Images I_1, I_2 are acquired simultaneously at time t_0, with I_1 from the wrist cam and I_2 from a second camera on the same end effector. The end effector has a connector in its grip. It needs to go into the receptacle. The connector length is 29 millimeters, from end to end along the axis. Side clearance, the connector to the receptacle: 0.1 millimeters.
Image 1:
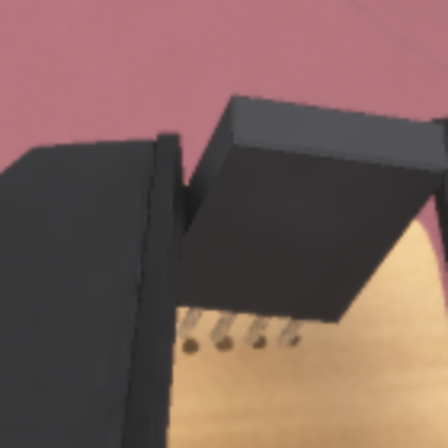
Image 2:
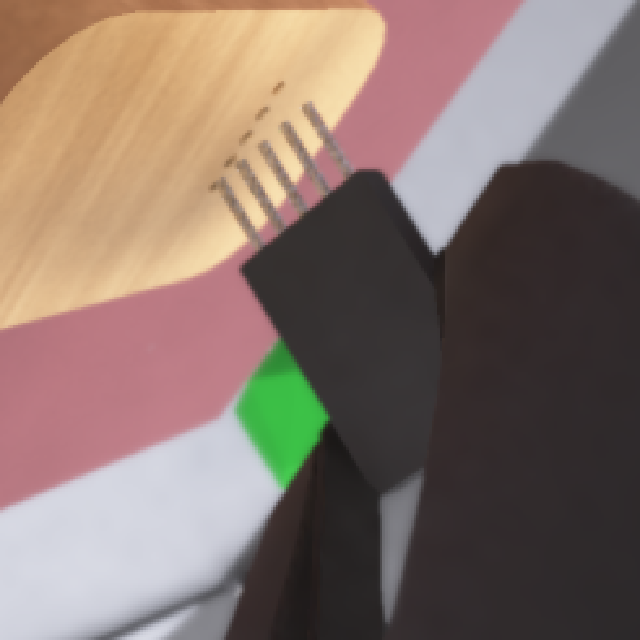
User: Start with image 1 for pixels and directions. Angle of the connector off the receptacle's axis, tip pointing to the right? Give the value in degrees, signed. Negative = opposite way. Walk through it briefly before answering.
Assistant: Tip at [216, 336]
20 mm back along its center line: [296, 205]
If it were straight, that would be at [224, 192]
The difference has a component of 72.9 px to the right
At about 15.46 px/mm, that's 72.9 / 15.46 = 4.7 mm
Its rear end leans asin(4.7 / 20) = 14° that way, so its tip points to the left
Answer: -14
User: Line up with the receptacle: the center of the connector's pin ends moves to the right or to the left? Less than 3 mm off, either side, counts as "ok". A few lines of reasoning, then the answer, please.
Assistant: Tip at [216, 336], receptacle at [224, 342]
Gap along the axis ≈ 1.5 mm
Pushed straight in, it lands at [215, 345]
Its miss has a component of 8.3 px to the left
Scale that way ≈ 13.39 px/mm
Offset = 8.3 / 13.39 = 0.6 mm
Answer: ok
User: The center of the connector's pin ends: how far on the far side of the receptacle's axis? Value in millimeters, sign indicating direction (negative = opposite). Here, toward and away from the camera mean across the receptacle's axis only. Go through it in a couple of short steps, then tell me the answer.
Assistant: Image 1: tip at [216, 336], receptacle at [224, 342]
Image 2: tip at [261, 143], receptacle at [246, 137]
Let g be the gap along the axis, d the offset away from image 1's camera, and s the offset to the right in image 1
s ≈ -0.6 mm
In image 1 it looks 0.4 mm out along the axis: 0.46 g + 0.89 d = 0.4
In image 2 it looks 1.2 mm out along the axis: 0.93 g + 0.36 d + 0.11 s = 1.2
Solving: g = 1.5 mm, d = -0.3 mm
Answer: -0.3
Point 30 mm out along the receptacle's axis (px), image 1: [239, 114]
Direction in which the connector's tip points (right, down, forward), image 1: [-0.28, 0.48, 0.83]
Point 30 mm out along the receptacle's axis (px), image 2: [508, 396]
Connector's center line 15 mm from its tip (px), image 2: [358, 300]
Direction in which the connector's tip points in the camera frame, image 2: [-0.52, -0.85, 0.13]
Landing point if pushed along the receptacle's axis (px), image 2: [249, 131]
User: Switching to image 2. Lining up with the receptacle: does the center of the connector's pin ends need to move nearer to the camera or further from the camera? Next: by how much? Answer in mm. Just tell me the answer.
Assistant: 0.4 mm further
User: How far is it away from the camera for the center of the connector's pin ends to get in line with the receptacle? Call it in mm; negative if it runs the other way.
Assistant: +0.4
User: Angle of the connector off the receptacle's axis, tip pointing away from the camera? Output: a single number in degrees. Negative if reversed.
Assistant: -3
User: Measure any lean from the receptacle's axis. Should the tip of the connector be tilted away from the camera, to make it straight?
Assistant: Yes
